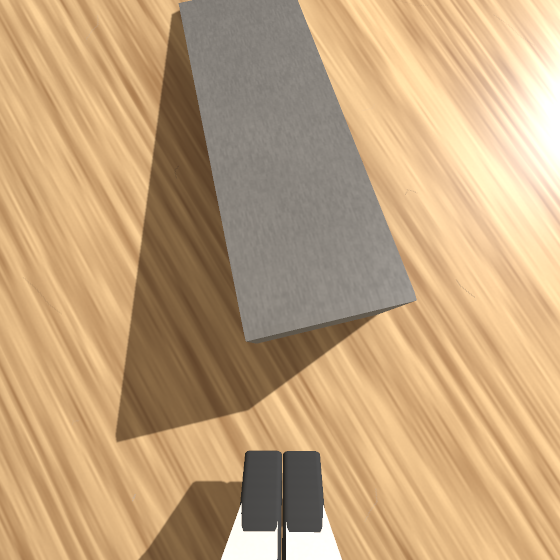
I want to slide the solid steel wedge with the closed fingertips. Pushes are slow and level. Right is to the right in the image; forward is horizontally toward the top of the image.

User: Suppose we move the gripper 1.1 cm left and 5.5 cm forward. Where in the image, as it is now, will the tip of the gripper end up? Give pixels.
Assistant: (242, 275)

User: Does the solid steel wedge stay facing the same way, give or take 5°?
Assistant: No

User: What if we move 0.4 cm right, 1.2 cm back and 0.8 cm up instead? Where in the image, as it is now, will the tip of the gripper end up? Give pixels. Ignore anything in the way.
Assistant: (299, 535)
